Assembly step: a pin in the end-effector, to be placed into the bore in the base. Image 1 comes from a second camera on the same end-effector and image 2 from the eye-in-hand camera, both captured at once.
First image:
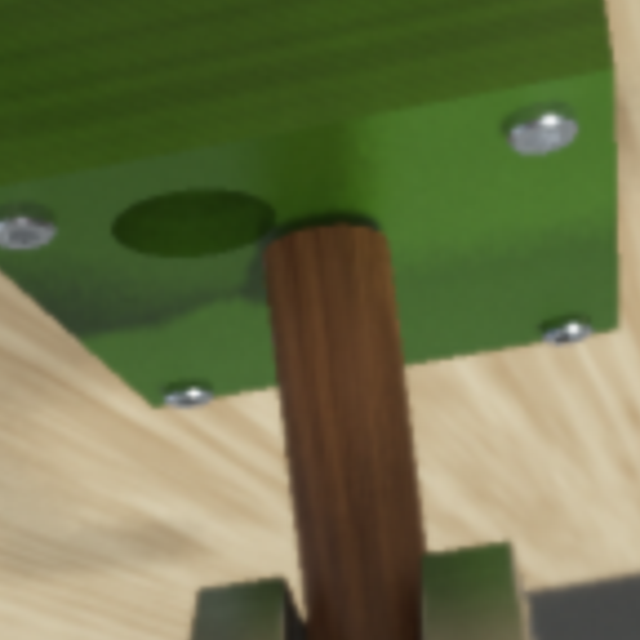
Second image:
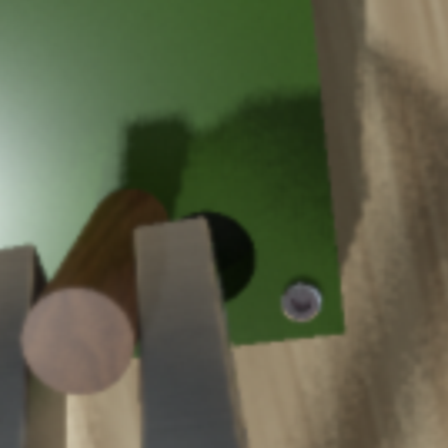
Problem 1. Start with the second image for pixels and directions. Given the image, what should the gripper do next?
Shift the pin 10.3 mm right and 4.5 mm down in the image. Then push it straight in.

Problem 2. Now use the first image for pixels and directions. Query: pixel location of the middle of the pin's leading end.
(325, 251)

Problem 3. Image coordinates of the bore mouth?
(194, 225)

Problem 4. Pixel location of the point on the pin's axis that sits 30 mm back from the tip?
(369, 606)

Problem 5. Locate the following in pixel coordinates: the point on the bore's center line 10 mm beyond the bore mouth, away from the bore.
(208, 345)

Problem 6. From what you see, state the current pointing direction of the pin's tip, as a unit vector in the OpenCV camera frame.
[-0.12, -0.99, 0.09]

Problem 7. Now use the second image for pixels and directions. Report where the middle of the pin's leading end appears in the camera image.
(129, 227)

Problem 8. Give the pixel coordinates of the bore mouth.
(206, 259)

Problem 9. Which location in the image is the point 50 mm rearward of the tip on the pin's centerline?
(78, 341)

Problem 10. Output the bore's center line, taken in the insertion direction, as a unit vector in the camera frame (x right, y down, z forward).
[0.12, -0.31, 0.94]

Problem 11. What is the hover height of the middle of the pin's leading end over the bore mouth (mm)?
1.7 mm

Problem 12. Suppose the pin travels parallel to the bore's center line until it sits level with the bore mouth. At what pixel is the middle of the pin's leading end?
(131, 224)

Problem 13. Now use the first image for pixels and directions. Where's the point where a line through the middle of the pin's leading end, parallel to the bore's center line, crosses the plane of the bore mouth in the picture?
(323, 232)
